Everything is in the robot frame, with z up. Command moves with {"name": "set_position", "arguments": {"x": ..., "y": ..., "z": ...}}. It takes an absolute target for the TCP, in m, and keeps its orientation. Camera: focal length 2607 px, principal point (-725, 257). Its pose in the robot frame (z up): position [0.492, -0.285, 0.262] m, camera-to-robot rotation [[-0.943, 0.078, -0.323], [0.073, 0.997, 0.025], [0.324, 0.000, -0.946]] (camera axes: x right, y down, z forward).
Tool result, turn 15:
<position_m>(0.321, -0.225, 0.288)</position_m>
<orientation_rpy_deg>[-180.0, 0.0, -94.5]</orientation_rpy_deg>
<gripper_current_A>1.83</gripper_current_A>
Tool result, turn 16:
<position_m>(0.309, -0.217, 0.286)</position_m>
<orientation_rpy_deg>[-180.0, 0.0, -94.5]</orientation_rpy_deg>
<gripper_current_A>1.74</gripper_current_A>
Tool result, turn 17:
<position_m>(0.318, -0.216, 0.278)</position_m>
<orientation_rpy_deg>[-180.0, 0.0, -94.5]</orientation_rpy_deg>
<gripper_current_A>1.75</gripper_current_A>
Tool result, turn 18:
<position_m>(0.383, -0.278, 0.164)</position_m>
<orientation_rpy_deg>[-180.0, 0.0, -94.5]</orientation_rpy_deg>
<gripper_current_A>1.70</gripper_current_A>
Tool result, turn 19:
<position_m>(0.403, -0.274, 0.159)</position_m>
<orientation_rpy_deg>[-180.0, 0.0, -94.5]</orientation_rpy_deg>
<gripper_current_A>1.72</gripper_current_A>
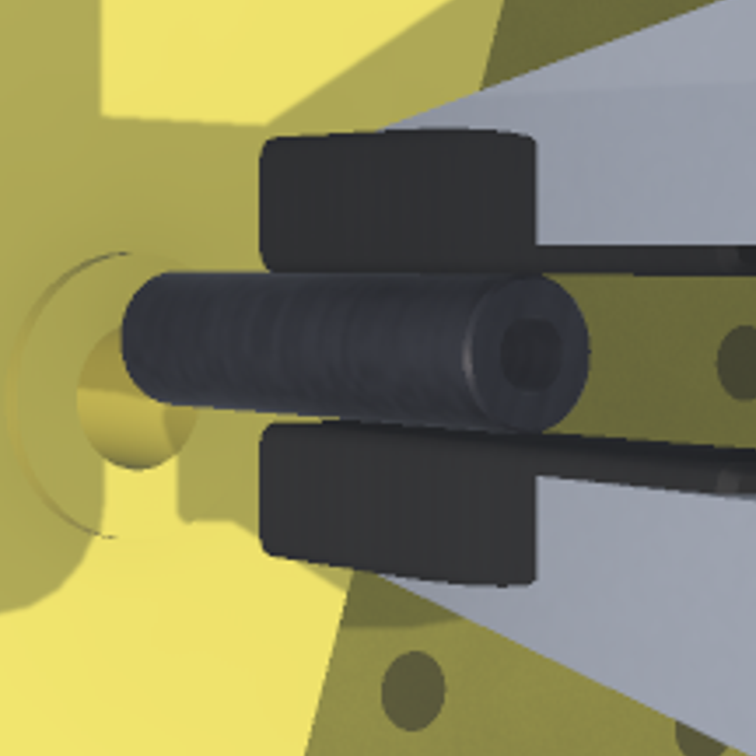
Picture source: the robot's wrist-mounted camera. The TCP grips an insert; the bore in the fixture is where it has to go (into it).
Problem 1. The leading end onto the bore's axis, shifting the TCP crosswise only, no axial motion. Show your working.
Now at (0.403, -0.274, 0.159)
Move by (0.002, 0.003, 0.000)
x: 0.403 + 0.002 = 0.405
y: -0.274 + 0.003 = -0.271
z: 0.159 + 0.000 = 0.159
Final answer: {"name": "set_position", "arguments": {"x": 0.405, "y": -0.271, "z": 0.159}}
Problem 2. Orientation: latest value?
[-180.0, 0.0, -94.5]
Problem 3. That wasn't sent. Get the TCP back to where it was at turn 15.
{"name": "set_position", "arguments": {"x": 0.321, "y": -0.225, "z": 0.288}}
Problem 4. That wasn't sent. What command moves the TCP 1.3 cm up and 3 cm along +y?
{"name": "set_position", "arguments": {"x": 0.403, "y": -0.244, "z": 0.172}}
